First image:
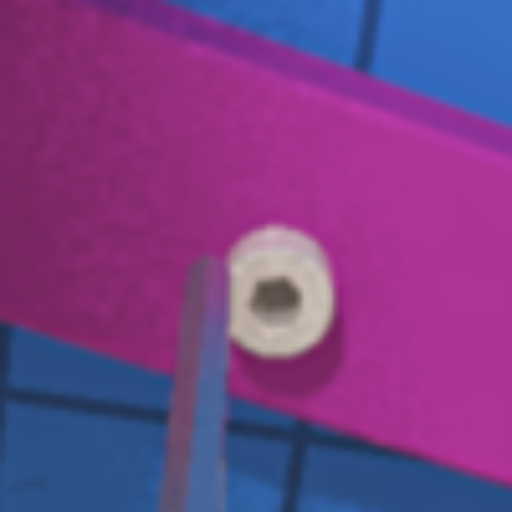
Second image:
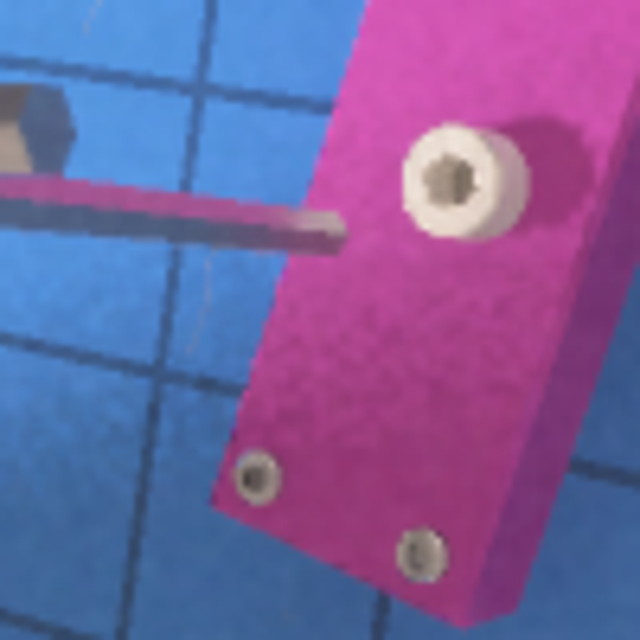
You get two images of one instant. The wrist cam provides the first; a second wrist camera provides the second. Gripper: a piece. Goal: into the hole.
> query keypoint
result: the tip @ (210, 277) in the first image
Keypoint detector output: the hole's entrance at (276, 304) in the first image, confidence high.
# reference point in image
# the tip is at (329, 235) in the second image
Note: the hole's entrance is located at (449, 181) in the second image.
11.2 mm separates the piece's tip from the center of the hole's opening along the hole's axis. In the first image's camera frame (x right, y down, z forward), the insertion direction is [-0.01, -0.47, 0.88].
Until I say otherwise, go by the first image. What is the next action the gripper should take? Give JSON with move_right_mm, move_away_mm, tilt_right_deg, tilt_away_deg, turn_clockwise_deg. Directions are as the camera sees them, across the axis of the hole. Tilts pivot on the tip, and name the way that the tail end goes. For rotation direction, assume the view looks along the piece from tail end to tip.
{"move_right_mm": 5.8, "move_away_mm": 5.6, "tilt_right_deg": -1, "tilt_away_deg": -3, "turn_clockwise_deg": 20}
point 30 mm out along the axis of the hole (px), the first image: (271, 434)
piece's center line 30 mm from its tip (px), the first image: (197, 433)
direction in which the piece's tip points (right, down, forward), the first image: [-0.02, -0.51, 0.86]
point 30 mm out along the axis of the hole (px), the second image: (277, 157)
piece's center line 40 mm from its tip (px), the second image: (60, 206)
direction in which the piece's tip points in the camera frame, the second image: [0.40, 0.01, 0.92]
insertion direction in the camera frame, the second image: [0.44, 0.00, 0.90]
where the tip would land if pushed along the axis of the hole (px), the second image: (389, 239)
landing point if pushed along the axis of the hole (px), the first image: (216, 237)
